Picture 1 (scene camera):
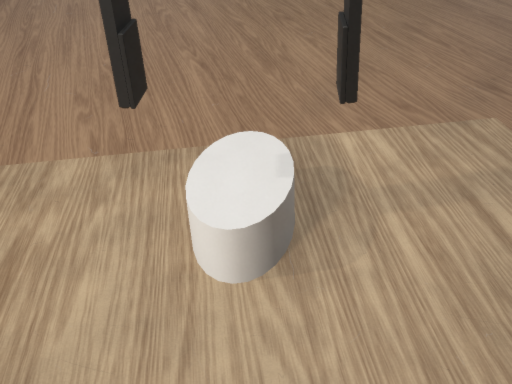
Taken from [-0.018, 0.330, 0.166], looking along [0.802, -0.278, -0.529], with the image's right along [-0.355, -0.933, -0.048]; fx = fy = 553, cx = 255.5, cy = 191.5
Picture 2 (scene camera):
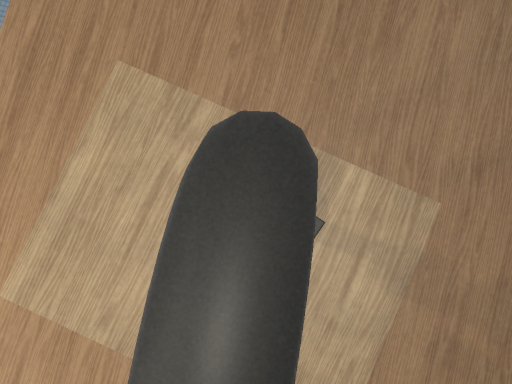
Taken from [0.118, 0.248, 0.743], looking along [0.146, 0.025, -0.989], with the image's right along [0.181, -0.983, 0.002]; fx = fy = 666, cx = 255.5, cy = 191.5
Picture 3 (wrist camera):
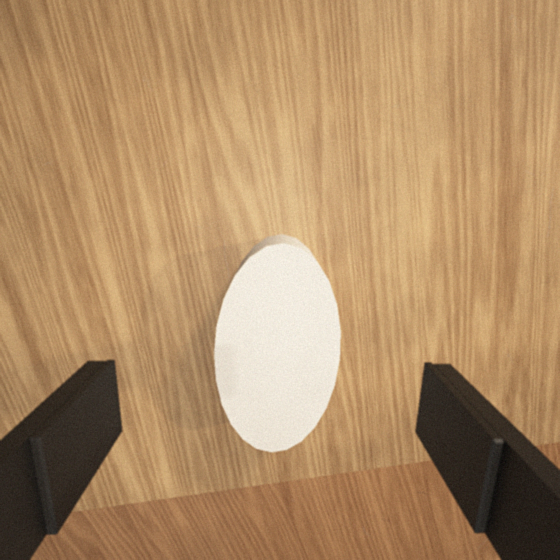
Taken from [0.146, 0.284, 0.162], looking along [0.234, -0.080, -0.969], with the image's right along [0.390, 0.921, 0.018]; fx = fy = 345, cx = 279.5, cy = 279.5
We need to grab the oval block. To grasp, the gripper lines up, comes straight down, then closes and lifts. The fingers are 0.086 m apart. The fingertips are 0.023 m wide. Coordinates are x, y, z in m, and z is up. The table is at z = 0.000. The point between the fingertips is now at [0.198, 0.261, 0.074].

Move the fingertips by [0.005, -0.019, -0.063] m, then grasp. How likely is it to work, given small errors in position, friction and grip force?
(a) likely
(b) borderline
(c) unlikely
b
